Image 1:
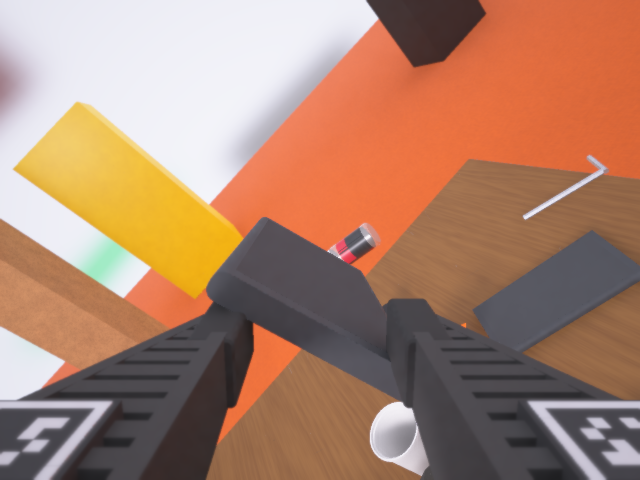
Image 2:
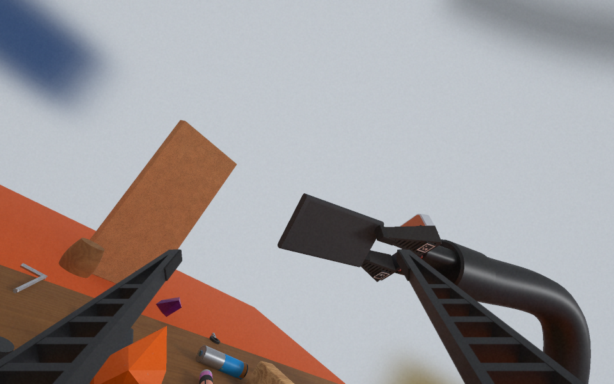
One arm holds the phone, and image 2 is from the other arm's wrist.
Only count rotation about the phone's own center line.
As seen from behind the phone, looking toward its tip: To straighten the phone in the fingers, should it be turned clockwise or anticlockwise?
anticlockwise

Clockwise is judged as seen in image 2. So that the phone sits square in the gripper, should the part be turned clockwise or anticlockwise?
clockwise

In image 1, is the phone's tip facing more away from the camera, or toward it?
away

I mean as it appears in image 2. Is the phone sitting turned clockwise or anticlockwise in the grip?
anticlockwise

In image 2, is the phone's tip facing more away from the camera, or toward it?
toward

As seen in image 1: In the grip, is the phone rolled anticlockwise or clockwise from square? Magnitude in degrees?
30 degrees clockwise
